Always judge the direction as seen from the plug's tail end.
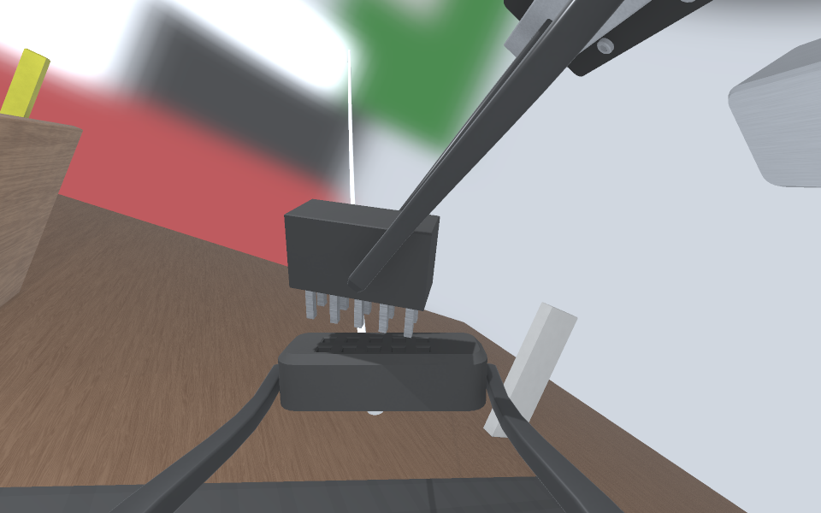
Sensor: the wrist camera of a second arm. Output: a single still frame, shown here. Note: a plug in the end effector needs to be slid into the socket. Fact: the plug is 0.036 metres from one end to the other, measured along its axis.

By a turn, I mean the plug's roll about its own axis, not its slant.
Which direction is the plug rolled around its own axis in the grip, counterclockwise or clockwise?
Clockwise
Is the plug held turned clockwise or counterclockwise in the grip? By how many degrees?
10 degrees clockwise
